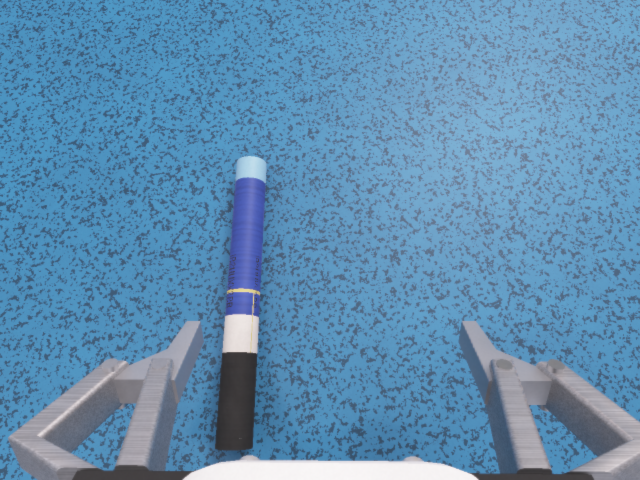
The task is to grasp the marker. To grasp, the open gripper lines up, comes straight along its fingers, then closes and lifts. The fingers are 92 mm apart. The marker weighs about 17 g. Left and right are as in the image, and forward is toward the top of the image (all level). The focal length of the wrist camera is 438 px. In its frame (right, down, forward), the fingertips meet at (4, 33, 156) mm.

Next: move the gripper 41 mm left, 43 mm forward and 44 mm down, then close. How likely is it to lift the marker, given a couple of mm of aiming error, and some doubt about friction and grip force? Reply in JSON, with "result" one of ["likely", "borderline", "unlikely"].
{"result": "borderline"}
